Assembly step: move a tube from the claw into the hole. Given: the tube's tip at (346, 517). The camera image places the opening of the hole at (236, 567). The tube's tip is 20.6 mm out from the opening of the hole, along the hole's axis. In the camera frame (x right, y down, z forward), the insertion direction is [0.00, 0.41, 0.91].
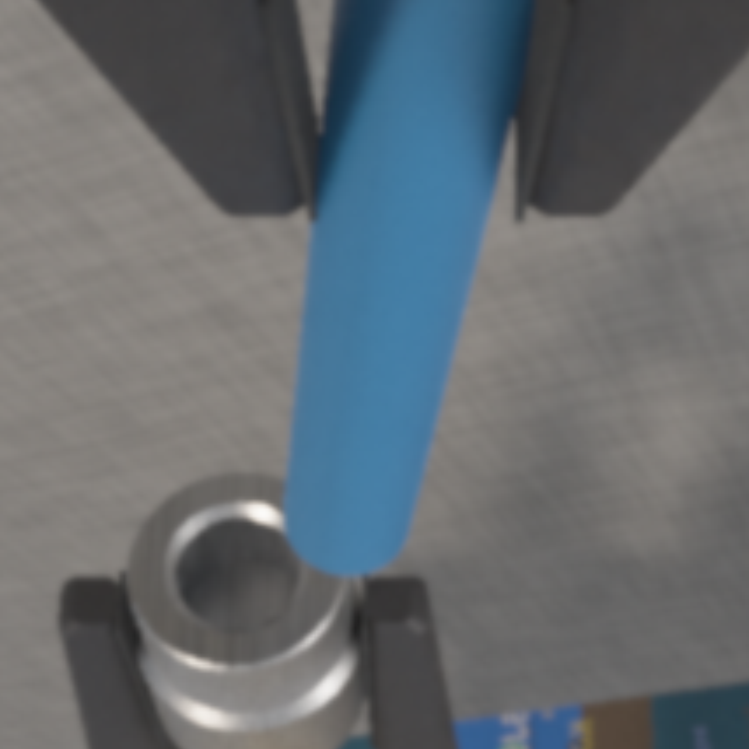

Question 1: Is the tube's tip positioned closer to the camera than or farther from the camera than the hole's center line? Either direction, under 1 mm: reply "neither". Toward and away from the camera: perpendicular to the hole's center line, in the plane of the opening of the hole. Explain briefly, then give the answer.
Tip at (346, 517), hole at (236, 567)
Gap along the axis ≈ 20.6 mm
Pushed straight in, it lands at (353, 600)
Its miss has a component of 49.8 px closer to the camera
Scale that way ≈ 7.65 px/mm
Offset = 49.8 / 7.65 = 6.5 mm
So: Closer
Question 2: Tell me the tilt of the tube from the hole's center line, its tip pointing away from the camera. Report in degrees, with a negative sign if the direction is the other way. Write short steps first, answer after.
Tip at (346, 517)
50 mm back along its center line: (395, 234)
If it were straight, that would be at (322, 222)
The difference has a component of 19.4 px closer to the camera
At about 10.34 px/mm, that's 19.4 / 10.34 = 1.9 mm
Its rear end leans asin(1.9 / 50) = 2° that way, so its tip points farther from the camera
So: 2
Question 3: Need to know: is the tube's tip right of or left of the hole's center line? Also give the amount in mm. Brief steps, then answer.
Tip at (346, 517), hole at (236, 567)
Gap along the axis ≈ 20.6 mm
Pushed straight in, it lands at (353, 600)
Its miss has a component of 110.5 px right
Scale that way ≈ 8.53 px/mm
Offset = 110.5 / 8.53 = 13.0 mm
So: Right, 13.0 mm
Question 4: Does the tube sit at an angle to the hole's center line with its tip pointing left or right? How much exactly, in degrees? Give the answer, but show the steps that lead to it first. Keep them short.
Tip at (346, 517)
50 mm back along its center line: (395, 234)
If it were straight, that would be at (322, 222)
The difference has a component of 70.3 px right
At about 12.59 px/mm, that's 70.3 / 12.59 = 5.6 mm
Its rear end leans asin(5.6 / 50) = 6° that way, so its tip points left
So: Left, 6 degrees
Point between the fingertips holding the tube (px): (416, 170)
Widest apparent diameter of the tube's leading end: 128 px
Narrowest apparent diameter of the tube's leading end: 113 px
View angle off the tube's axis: 27 degrees
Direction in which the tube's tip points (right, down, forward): [-0.12, 0.39, 0.91]
